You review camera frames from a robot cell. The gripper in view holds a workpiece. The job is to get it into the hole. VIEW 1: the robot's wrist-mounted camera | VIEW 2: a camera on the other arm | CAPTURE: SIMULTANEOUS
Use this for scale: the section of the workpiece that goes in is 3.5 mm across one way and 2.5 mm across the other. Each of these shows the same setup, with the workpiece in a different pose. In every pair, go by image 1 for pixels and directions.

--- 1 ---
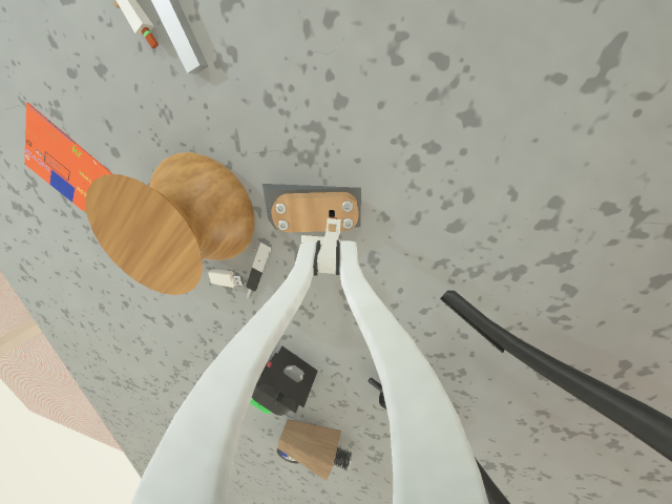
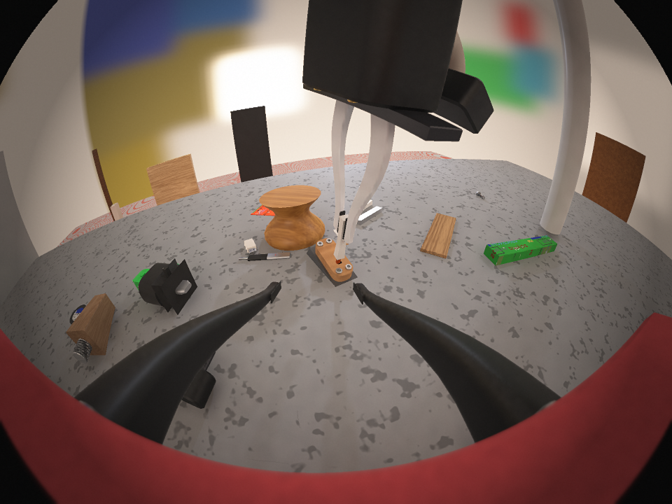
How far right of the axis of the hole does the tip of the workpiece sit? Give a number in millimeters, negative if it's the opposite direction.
1.7
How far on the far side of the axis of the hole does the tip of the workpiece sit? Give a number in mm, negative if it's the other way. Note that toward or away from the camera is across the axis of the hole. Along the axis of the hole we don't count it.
2.4
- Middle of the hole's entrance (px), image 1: (331, 213)

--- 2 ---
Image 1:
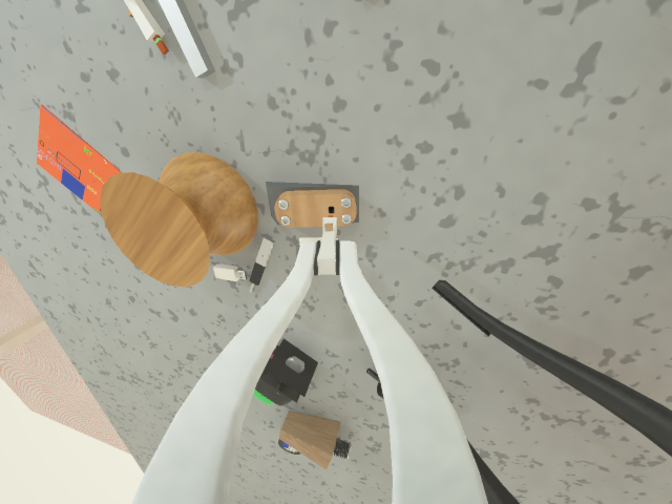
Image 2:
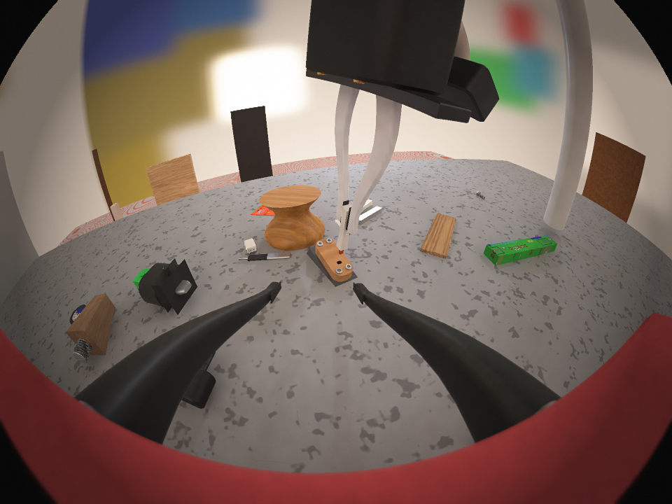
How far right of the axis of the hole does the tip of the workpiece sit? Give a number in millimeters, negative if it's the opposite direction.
0.0
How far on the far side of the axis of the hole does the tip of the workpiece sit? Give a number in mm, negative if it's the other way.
0.0
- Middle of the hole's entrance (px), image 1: (331, 210)

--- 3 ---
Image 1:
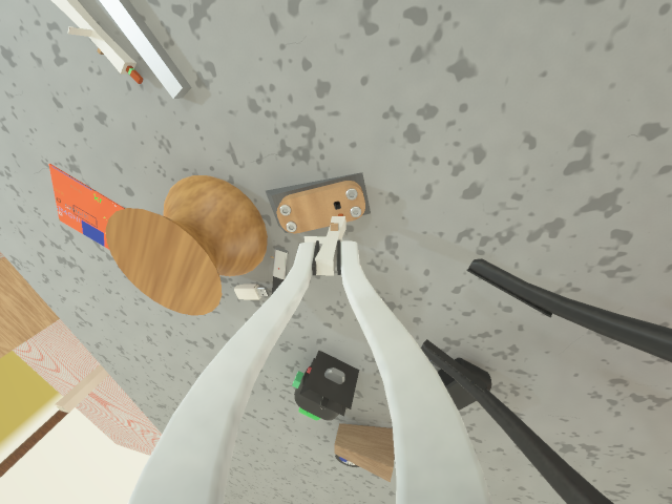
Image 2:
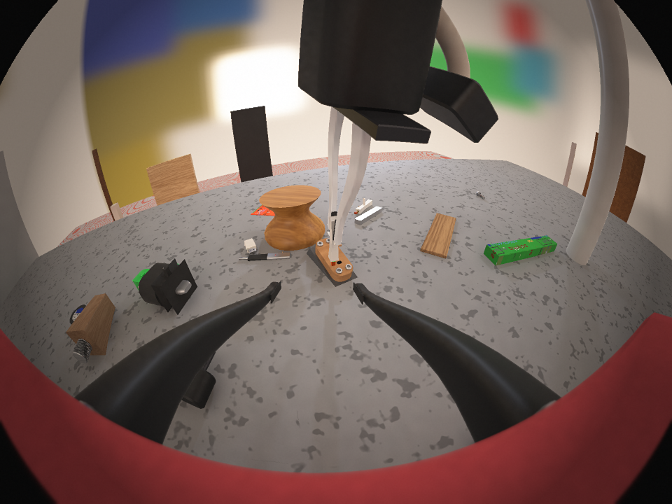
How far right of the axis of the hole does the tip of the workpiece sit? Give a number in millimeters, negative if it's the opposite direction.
1.9
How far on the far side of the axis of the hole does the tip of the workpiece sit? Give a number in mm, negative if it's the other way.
5.9
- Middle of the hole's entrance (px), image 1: (337, 205)

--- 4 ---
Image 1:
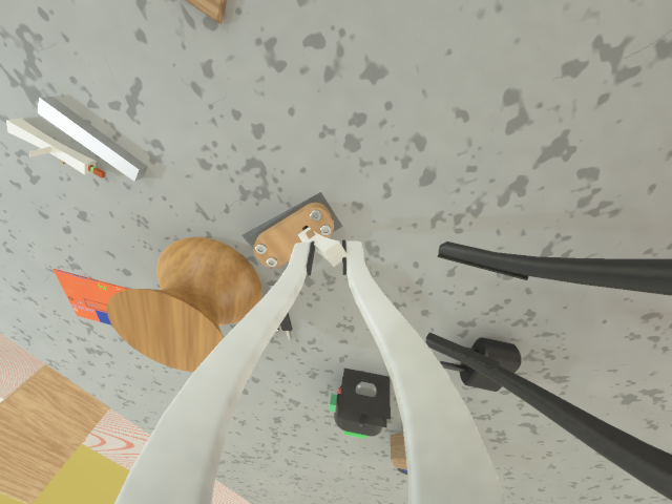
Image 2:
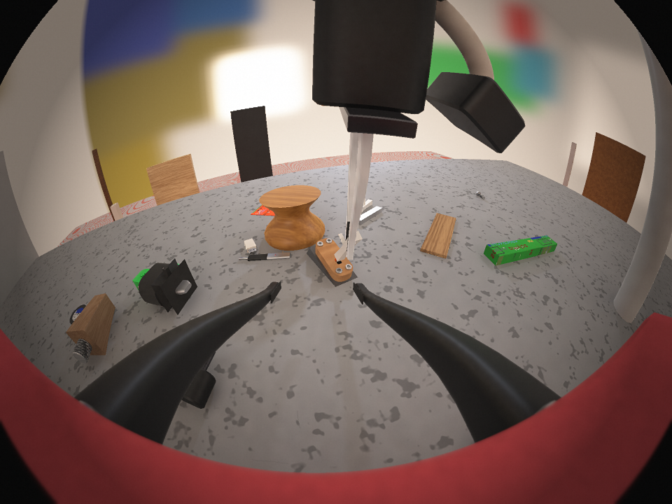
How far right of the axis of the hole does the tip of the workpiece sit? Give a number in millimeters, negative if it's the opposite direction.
-1.6
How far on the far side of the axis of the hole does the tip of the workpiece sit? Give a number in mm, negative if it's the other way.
2.5
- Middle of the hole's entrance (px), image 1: (306, 229)

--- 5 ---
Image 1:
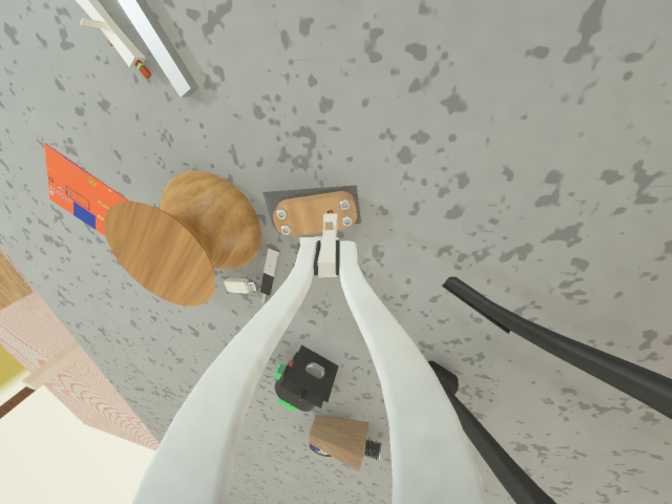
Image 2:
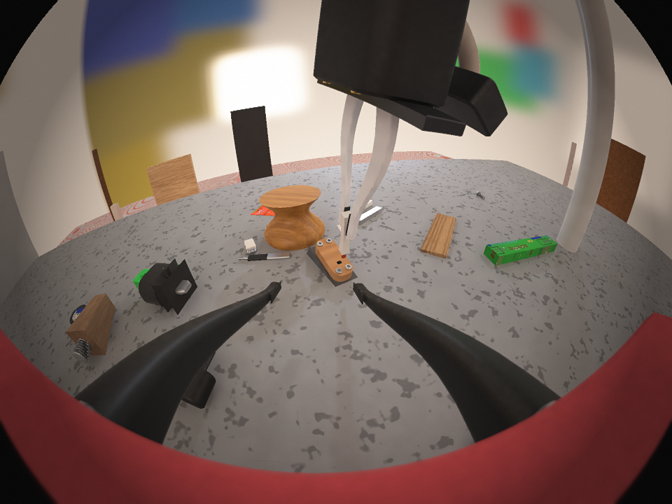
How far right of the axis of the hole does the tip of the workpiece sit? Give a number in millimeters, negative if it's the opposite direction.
0.2
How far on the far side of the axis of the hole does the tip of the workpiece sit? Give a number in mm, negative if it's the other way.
-3.0
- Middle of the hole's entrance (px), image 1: (330, 214)

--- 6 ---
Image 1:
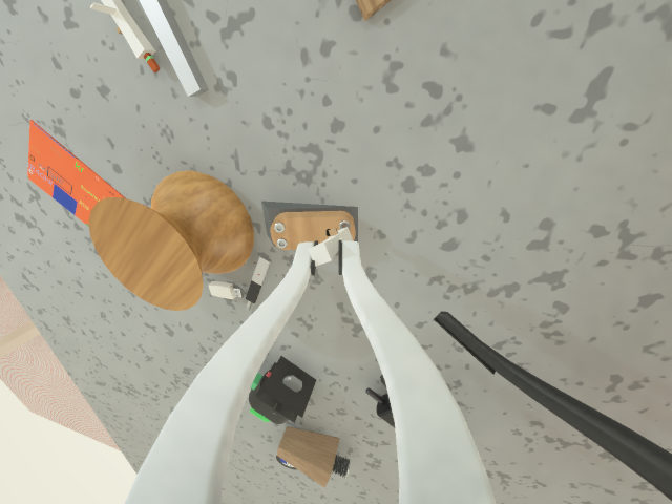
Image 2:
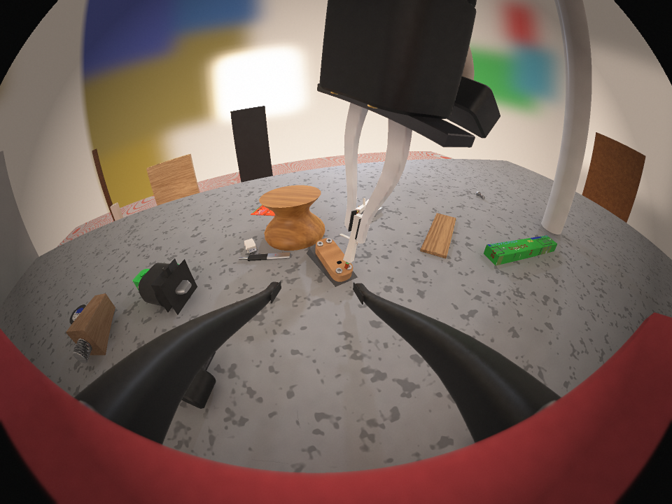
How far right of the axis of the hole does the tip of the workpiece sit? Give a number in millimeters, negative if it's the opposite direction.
9.5
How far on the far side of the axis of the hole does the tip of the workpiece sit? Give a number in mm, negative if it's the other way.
-1.3
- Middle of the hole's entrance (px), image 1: (329, 232)
